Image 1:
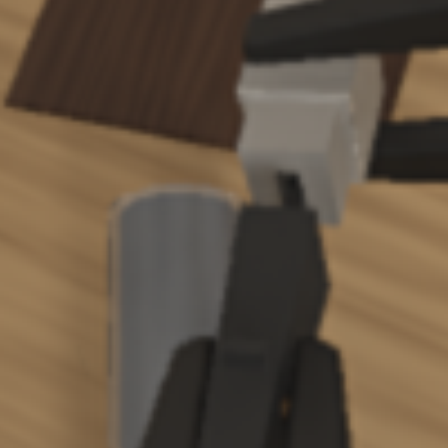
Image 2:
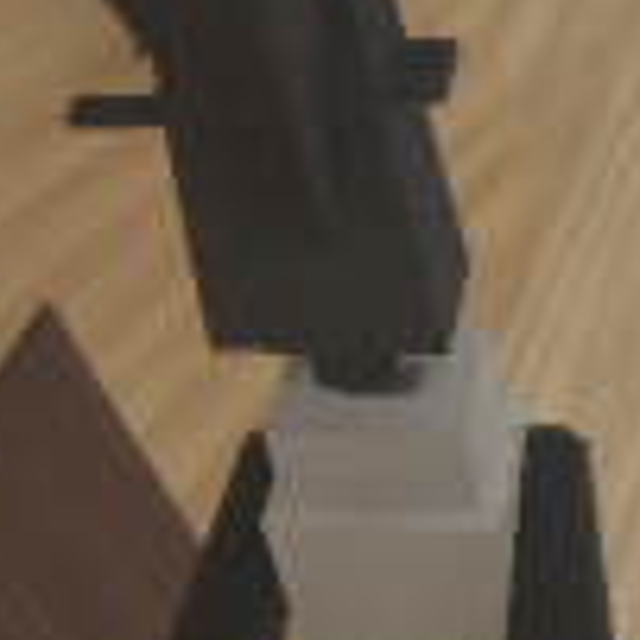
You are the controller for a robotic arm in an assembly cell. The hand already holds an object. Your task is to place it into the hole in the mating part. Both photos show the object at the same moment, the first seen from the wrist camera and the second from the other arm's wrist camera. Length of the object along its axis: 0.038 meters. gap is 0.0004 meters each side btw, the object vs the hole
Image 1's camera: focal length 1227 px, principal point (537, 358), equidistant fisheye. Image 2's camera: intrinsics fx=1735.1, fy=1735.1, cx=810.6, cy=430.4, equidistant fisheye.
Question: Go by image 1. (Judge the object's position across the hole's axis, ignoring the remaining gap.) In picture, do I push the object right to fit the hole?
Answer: No

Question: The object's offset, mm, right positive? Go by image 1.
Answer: 1.2 mm

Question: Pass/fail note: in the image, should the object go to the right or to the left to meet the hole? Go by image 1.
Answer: To the left
